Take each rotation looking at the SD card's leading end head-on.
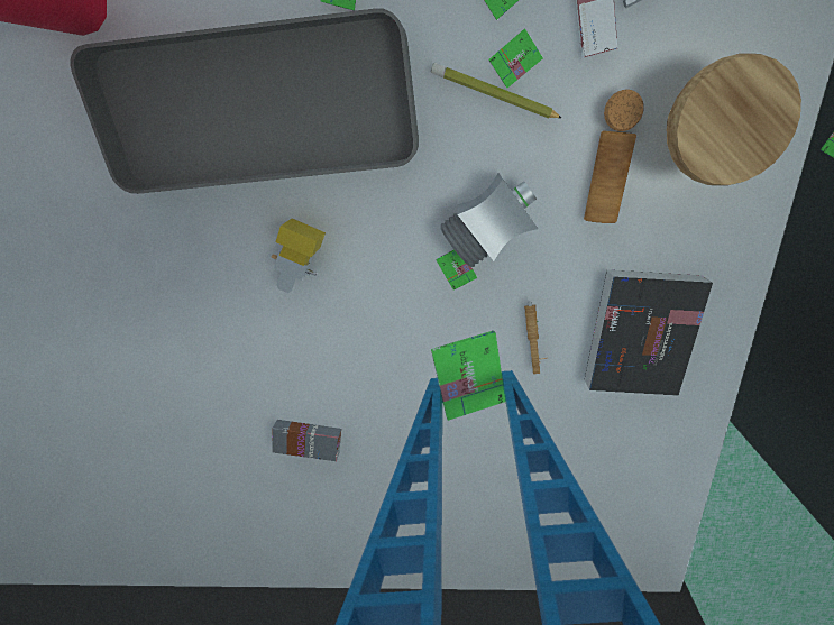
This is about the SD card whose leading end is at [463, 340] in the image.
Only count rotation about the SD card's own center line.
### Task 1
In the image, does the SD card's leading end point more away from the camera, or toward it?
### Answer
Toward

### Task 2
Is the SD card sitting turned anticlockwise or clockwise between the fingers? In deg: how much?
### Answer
16 degrees anticlockwise
